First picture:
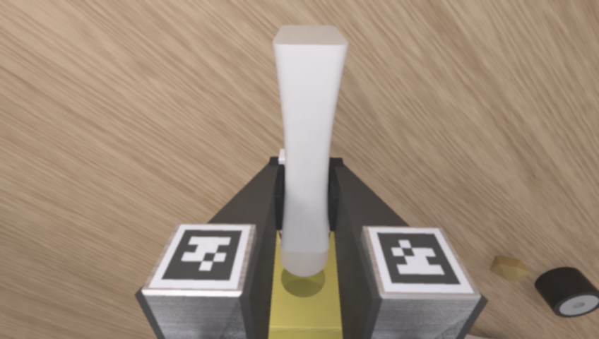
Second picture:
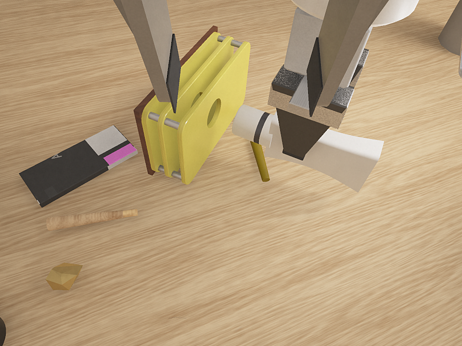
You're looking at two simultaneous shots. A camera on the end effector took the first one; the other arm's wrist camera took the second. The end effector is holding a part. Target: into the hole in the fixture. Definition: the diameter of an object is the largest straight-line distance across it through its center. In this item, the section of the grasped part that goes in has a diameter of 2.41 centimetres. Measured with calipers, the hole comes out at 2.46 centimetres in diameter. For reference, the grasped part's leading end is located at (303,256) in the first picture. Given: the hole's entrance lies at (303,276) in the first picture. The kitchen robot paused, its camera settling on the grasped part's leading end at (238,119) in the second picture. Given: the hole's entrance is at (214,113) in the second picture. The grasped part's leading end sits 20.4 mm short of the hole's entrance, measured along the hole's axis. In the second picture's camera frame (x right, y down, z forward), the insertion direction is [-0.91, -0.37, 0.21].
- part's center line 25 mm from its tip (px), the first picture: (304,220)
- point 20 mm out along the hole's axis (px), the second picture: (237,122)
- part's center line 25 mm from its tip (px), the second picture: (268,130)
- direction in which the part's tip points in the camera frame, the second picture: [-0.91, -0.37, 0.21]
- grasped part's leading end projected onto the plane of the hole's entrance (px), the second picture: (214,110)
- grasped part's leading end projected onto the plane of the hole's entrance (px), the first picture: (303,282)
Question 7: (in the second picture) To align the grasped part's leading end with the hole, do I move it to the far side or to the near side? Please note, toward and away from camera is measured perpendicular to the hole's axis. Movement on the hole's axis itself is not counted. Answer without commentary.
far side
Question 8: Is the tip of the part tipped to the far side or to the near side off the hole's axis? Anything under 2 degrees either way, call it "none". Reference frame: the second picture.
none
